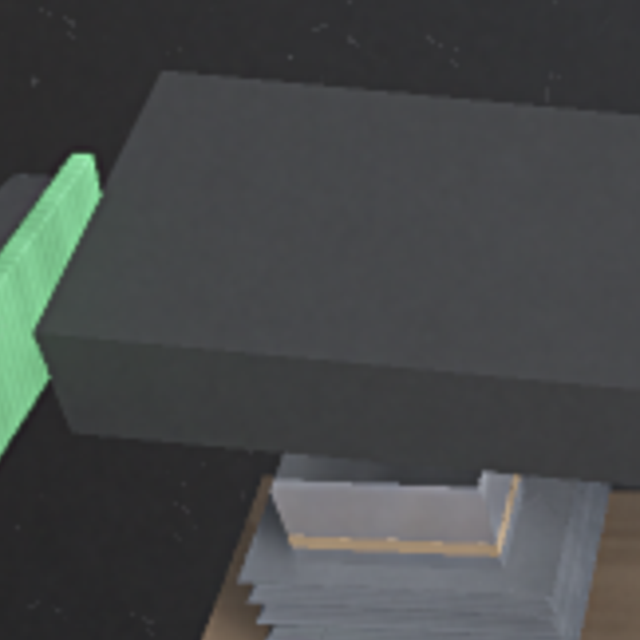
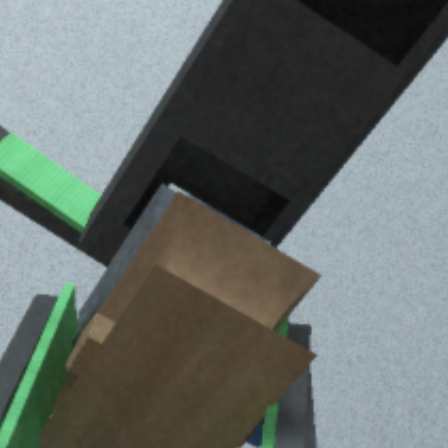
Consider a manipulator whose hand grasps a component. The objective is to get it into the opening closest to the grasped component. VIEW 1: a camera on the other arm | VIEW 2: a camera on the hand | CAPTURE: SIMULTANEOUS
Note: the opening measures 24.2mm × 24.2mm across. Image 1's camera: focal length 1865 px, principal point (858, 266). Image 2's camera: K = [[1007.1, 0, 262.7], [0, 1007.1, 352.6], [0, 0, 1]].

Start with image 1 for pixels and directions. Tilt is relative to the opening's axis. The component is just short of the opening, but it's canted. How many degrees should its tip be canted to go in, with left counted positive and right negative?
-4°
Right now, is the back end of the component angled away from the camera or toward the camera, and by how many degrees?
Toward the camera, 3 degrees
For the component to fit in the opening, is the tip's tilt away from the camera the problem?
Yes
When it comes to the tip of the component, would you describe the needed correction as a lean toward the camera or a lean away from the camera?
Toward
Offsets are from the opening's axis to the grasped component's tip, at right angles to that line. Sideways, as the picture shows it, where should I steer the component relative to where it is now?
Further right
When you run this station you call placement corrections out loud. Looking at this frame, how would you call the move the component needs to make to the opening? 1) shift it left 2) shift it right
2
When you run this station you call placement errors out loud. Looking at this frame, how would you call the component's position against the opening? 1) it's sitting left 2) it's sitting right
1
